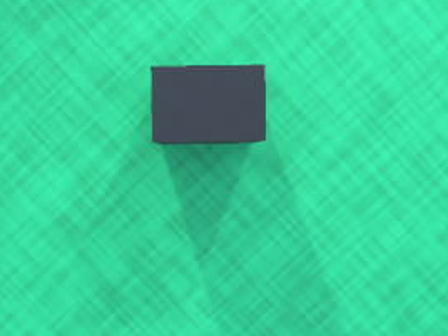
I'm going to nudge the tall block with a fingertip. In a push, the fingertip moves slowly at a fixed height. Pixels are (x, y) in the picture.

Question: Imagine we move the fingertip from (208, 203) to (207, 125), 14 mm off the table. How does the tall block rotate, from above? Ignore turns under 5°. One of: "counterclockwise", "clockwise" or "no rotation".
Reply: no rotation
